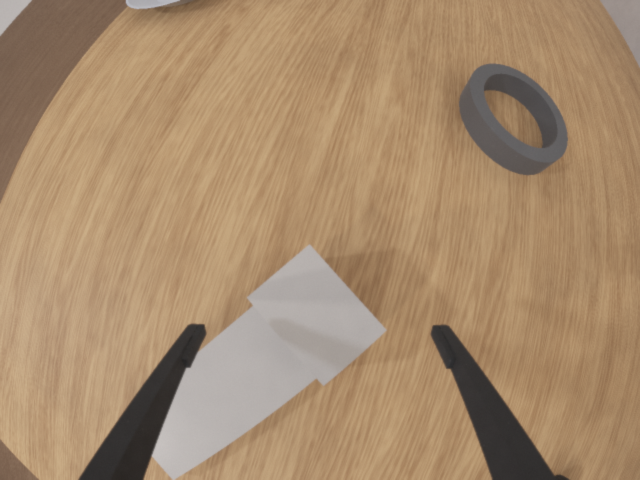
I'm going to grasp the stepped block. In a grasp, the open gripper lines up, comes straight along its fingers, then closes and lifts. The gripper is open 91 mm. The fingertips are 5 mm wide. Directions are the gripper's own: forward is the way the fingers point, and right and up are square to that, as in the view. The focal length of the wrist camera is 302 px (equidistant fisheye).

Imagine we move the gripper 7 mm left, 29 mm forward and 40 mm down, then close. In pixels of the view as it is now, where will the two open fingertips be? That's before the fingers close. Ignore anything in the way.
(223, 352) and (388, 354)

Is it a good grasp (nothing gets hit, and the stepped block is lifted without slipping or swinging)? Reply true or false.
false

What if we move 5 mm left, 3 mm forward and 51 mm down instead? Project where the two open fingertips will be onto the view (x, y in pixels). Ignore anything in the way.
(219, 399) and (398, 402)

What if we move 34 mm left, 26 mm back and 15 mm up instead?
(95, 327) and (358, 348)

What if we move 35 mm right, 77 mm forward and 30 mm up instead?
(300, 206) and (449, 208)
